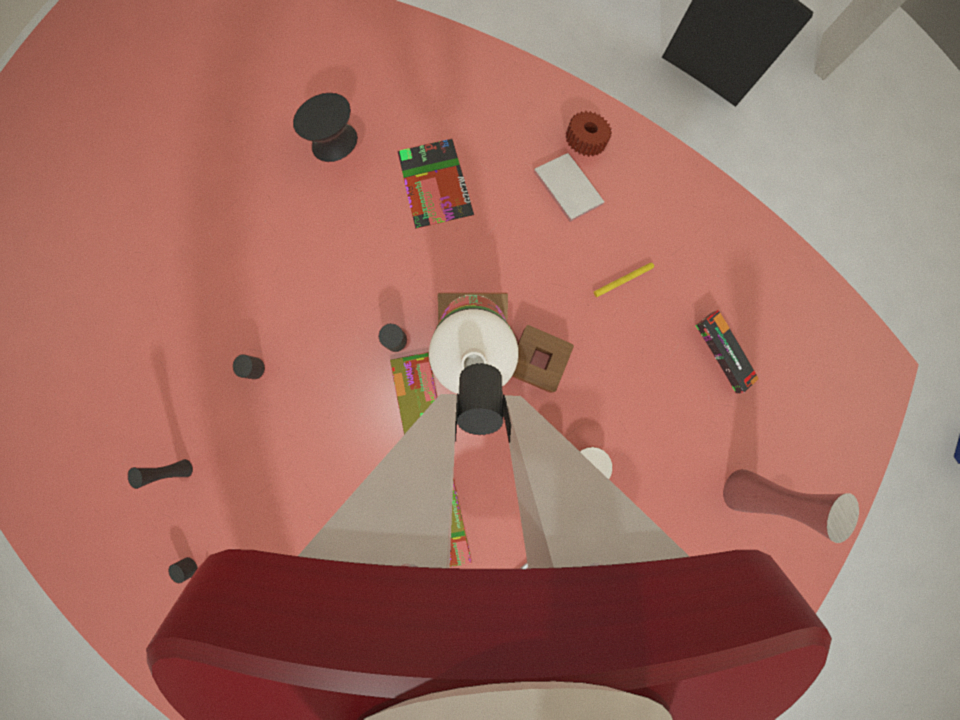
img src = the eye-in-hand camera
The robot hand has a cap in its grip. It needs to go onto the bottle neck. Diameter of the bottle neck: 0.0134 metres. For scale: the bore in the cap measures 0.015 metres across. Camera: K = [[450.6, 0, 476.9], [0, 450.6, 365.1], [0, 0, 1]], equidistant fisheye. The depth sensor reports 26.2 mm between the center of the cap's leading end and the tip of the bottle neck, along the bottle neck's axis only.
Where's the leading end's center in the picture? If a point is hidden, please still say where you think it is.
(480, 377)
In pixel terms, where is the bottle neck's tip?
(473, 364)
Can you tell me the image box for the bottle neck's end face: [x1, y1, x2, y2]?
[461, 352, 486, 376]
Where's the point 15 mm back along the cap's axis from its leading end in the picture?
(480, 402)
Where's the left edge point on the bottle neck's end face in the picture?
(461, 364)
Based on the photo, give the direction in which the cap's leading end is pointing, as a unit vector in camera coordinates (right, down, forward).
[0.02, -0.73, 0.68]
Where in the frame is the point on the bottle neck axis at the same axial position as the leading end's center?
(474, 378)
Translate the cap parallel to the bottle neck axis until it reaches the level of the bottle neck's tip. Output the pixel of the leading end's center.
(479, 363)
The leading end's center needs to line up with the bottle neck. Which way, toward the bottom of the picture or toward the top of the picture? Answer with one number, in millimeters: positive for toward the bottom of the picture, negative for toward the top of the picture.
0.5
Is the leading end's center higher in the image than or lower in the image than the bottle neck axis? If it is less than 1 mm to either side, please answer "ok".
ok
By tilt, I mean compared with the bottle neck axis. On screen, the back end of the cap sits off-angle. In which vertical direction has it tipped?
Down
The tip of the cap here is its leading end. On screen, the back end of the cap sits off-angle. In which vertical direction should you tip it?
Up
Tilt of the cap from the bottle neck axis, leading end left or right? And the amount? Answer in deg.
1.8 degrees right
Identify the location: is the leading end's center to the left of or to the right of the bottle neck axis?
Right
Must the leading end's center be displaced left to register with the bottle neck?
Yes
